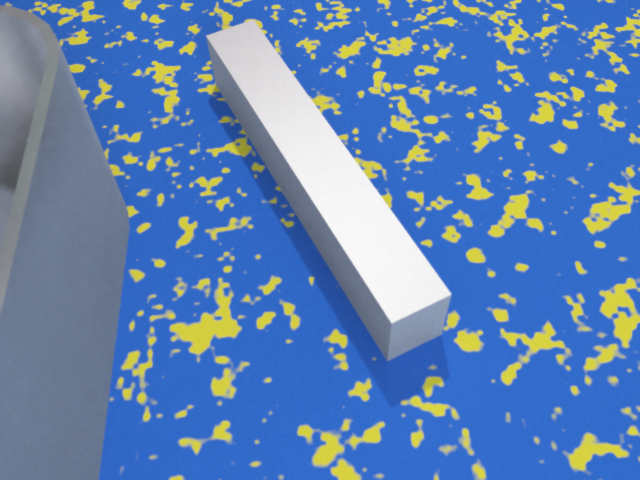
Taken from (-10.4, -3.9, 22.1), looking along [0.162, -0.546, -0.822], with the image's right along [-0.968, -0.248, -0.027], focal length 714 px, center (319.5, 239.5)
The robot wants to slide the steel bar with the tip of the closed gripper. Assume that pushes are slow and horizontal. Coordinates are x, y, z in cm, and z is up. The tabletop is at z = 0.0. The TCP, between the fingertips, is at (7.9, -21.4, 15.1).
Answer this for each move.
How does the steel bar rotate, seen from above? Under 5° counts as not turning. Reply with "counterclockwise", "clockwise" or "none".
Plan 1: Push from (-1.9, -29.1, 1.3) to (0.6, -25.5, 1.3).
counterclockwise
